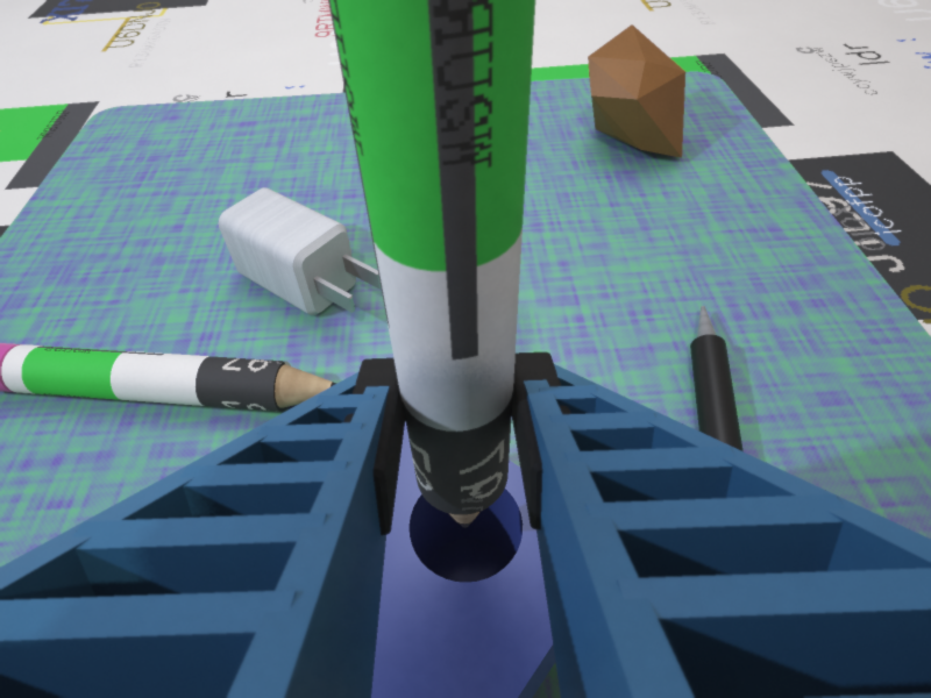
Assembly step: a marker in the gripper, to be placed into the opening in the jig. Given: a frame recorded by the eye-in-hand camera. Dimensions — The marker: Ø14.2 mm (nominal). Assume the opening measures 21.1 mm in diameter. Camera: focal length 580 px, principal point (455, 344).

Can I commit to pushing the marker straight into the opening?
Yes. It's lined up and straight, so guide it straight in.
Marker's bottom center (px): (465, 523)
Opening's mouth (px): (465, 524)
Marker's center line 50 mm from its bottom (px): (453, 333)
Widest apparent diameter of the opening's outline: 113 px
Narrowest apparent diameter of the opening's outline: 108 px
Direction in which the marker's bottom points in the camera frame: [0.04, 0.66, 0.75]
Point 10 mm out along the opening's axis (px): (464, 499)
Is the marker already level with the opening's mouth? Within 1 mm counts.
No
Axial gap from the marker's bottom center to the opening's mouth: 4 mm
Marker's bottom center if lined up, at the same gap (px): (465, 513)
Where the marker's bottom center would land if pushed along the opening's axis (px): (465, 534)
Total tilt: 0 deg
